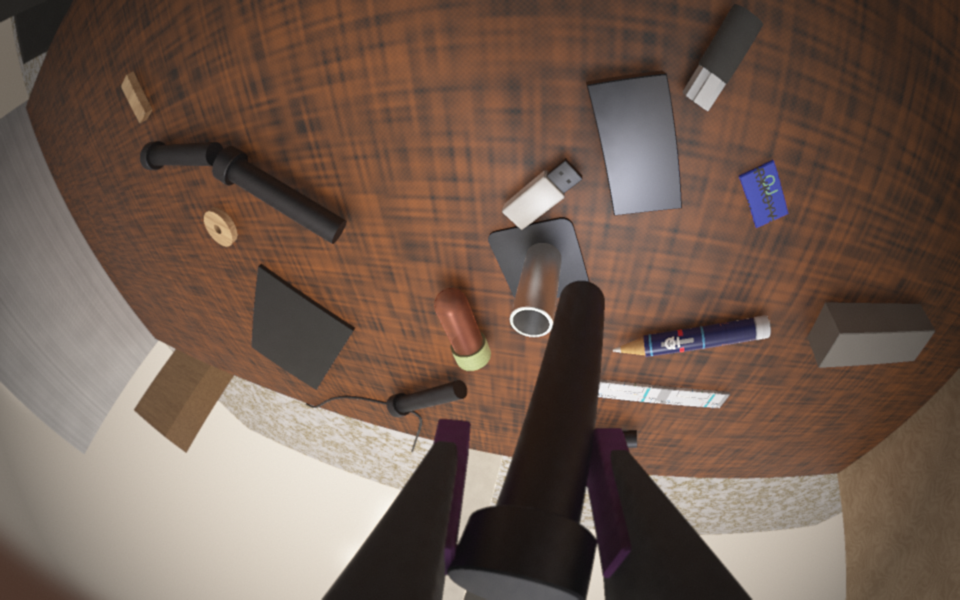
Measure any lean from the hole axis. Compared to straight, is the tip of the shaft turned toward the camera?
No
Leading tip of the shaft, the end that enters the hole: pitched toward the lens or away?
Away
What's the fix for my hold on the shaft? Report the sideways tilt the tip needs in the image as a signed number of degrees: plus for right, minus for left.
-4°
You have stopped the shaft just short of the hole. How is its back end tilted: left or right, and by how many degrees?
Left, 4°
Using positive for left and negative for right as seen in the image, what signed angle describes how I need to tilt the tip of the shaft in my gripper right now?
4°
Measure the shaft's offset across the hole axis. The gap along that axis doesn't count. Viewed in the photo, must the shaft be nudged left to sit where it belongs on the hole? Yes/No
Yes
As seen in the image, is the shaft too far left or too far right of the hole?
Too far right
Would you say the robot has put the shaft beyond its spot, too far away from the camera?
No
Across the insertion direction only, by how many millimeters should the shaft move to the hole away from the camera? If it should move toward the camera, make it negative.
+30.4 mm
